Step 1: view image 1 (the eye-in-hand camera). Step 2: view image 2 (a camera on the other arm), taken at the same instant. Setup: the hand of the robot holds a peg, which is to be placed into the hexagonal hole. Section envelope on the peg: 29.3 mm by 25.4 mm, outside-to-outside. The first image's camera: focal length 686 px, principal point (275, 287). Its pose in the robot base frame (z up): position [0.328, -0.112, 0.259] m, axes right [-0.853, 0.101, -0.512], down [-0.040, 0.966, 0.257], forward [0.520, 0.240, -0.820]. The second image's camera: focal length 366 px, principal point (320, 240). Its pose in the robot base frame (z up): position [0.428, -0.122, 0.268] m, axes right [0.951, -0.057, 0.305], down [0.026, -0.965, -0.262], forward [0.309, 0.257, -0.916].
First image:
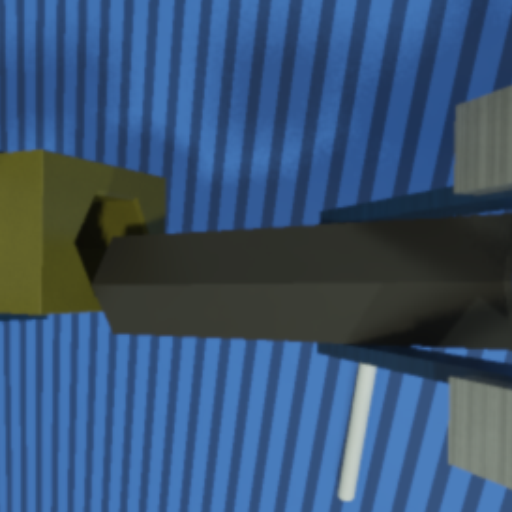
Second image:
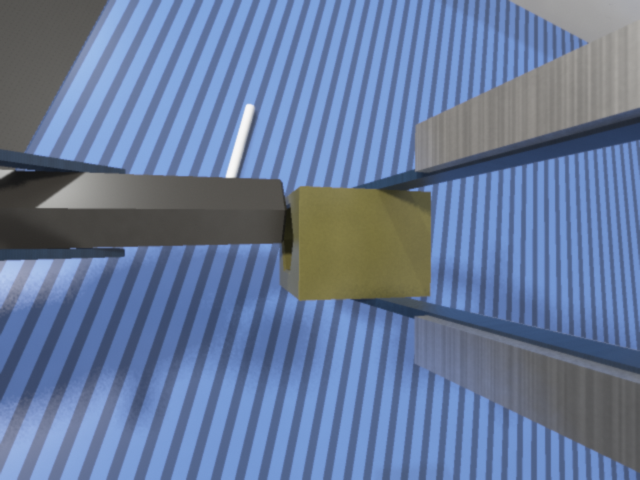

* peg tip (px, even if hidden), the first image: (129, 285)
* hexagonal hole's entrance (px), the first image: (116, 245)
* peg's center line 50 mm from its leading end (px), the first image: (288, 284)
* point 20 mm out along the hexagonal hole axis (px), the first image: (177, 244)
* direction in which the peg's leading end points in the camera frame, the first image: [-0.85, 0.00, 0.52]
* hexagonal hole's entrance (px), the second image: (286, 238)
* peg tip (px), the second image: (279, 212)
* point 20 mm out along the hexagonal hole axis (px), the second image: (236, 238)
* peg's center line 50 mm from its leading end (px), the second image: (147, 212)
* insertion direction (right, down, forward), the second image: [0.97, 0.01, 0.25]
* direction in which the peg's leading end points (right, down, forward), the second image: [0.95, -0.02, 0.31]
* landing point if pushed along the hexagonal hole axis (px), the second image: (286, 212)
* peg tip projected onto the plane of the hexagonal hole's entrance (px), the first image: (121, 285)
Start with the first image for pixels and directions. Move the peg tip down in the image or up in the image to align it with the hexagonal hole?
up
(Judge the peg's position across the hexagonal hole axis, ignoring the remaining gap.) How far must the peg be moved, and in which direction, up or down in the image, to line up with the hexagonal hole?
10.8 mm up
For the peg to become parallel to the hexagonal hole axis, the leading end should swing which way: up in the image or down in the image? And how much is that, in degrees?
up, 2°
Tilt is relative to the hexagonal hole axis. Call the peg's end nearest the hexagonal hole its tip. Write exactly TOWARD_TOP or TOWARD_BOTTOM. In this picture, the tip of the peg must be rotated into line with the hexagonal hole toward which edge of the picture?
TOWARD_TOP
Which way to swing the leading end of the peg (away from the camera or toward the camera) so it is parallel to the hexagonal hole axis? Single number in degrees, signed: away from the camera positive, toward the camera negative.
-4
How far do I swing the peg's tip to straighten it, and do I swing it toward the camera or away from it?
4°, toward the camera
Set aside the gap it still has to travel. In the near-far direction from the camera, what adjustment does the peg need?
Move it nearer the camera.
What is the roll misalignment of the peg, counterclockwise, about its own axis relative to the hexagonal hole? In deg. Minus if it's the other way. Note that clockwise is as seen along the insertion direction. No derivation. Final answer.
0
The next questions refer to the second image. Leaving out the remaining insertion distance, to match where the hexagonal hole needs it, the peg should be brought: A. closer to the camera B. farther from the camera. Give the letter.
A
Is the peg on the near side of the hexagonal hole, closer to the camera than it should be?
No
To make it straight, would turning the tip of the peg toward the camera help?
Yes
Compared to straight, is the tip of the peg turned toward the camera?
No
